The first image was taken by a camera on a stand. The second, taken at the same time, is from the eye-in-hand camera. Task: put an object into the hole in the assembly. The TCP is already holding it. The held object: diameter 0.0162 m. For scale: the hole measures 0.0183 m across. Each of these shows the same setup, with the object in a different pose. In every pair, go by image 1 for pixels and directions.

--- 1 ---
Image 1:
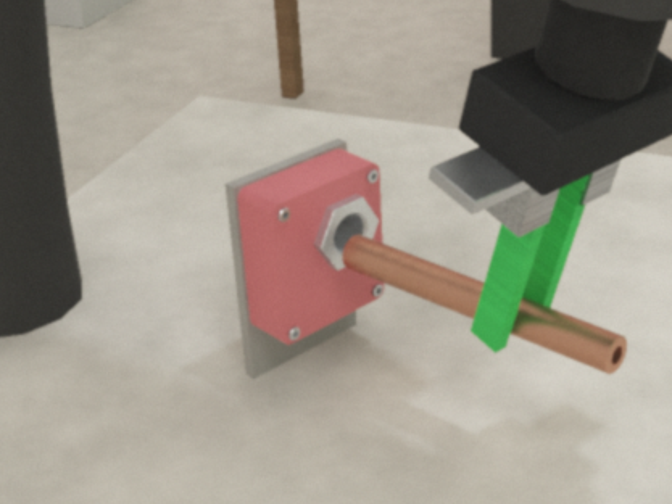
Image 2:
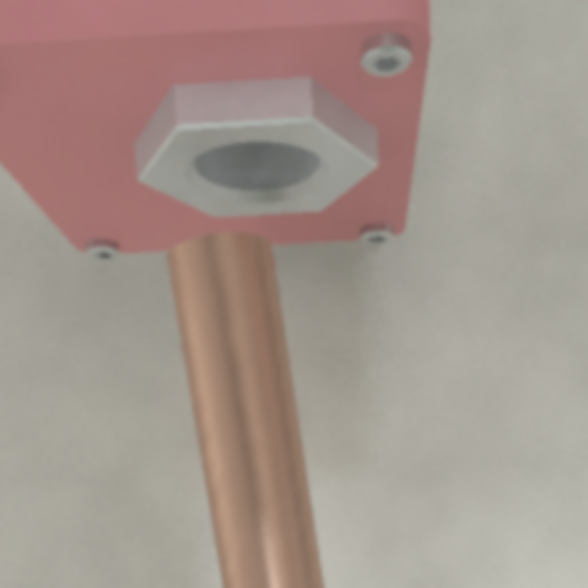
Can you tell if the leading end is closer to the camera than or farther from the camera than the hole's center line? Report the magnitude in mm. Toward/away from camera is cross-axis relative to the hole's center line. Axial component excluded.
3.5 mm closer
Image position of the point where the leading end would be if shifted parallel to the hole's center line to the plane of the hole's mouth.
(340, 244)
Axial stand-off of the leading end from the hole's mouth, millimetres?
9.6 mm

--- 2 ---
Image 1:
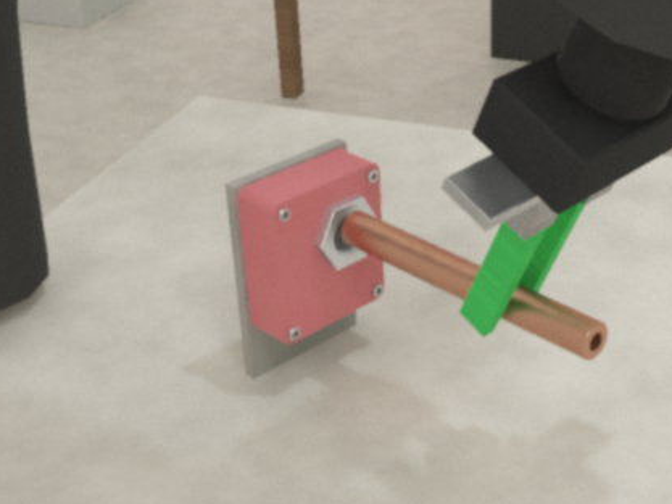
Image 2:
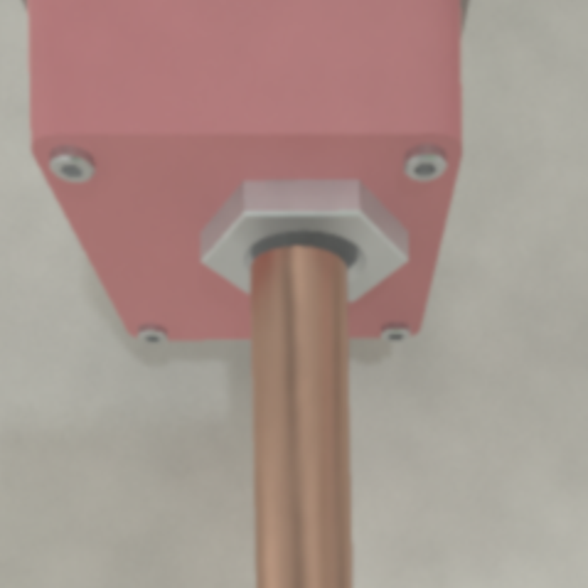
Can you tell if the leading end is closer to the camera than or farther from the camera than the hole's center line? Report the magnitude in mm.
4.1 mm closer
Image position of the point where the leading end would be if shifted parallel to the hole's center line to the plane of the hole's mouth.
(348, 224)
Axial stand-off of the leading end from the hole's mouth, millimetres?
4.0 mm
